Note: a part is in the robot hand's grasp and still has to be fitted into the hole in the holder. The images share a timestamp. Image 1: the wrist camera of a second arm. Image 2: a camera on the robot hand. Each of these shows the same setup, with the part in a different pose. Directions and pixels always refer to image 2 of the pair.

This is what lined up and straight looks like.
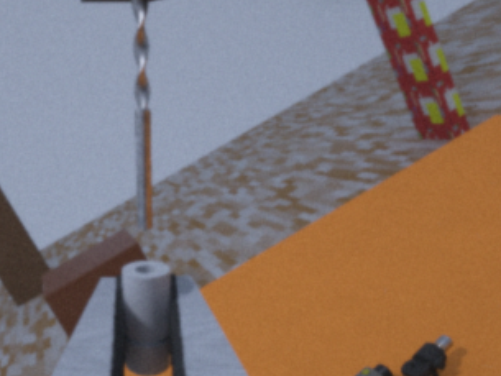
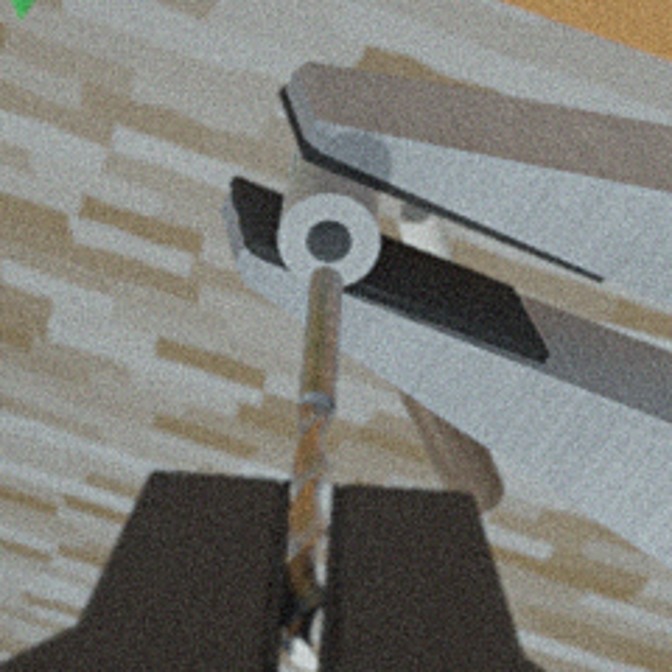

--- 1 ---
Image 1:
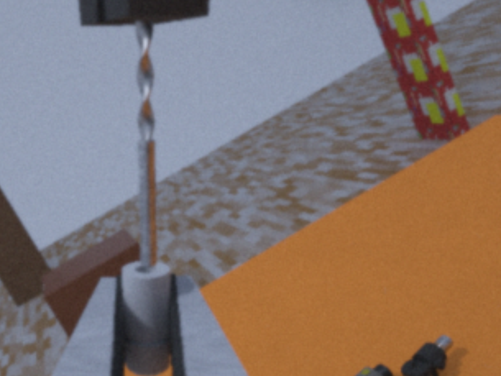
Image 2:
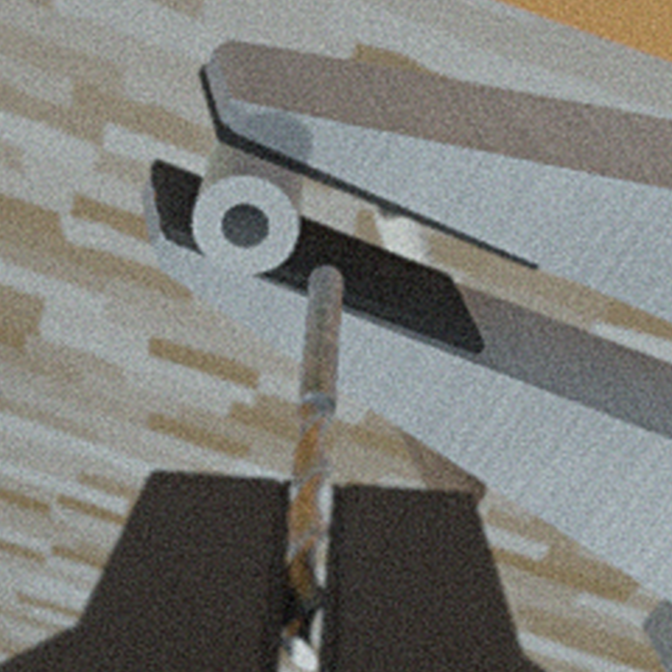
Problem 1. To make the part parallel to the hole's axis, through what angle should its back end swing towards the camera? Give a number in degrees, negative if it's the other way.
0

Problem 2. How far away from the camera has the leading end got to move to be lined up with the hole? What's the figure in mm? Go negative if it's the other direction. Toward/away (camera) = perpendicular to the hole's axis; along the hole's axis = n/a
-3

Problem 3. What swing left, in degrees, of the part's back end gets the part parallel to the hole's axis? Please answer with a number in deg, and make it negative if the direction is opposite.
0
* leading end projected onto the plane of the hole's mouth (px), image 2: [327, 261]
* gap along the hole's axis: 4 mm
